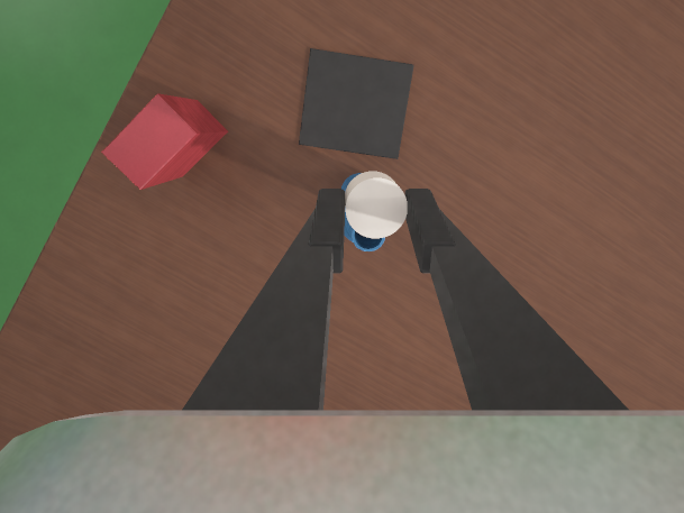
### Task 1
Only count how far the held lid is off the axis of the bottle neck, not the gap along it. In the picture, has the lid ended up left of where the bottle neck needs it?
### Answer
No
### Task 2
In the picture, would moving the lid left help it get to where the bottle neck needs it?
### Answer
Yes
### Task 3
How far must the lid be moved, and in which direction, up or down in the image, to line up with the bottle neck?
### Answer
15.9 mm down
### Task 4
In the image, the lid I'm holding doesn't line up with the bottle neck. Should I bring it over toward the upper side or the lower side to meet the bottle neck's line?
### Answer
lower
